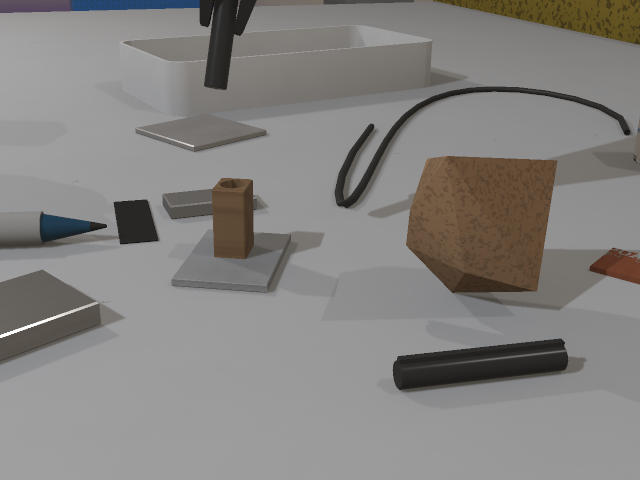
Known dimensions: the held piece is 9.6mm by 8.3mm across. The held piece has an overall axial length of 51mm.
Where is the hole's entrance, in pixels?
[232, 184]
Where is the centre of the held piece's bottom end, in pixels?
[215, 88]
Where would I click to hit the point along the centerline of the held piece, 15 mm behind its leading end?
[220, 46]
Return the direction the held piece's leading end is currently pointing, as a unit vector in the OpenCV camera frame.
[-0.14, 0.99, 0.09]
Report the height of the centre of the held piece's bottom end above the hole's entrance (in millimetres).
35.7
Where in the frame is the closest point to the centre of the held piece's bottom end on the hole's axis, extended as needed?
[230, 89]
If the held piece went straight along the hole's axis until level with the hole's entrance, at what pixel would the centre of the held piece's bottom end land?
[218, 183]
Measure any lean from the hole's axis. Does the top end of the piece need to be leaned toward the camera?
Yes
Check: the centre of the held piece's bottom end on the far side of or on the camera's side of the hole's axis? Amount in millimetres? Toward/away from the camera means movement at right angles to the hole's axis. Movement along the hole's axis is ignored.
1.8 mm to the far side
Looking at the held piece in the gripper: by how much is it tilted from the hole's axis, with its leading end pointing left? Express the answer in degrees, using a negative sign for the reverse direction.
9
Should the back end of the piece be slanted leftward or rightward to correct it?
It should be slanted leftward.
